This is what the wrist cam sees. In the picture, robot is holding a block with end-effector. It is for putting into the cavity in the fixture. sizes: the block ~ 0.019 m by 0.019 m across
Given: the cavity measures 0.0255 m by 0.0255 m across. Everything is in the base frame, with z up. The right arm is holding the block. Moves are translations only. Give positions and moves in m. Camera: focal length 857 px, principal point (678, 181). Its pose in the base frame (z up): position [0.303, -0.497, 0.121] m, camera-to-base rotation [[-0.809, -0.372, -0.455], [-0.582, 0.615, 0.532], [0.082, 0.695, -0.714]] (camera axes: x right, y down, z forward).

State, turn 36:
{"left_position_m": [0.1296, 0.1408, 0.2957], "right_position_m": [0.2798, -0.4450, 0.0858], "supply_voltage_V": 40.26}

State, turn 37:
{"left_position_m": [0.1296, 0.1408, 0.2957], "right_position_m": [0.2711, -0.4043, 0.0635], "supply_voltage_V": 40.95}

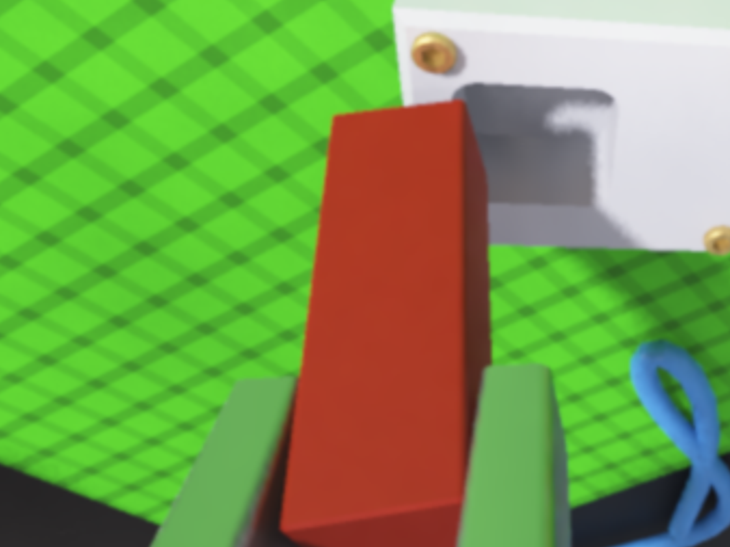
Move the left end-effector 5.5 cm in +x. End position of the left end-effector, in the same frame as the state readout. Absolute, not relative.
[0.1846, 0.1408, 0.2957]

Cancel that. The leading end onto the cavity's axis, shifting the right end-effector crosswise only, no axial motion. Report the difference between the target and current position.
[-0.0170, -0.0066, 0.0000]
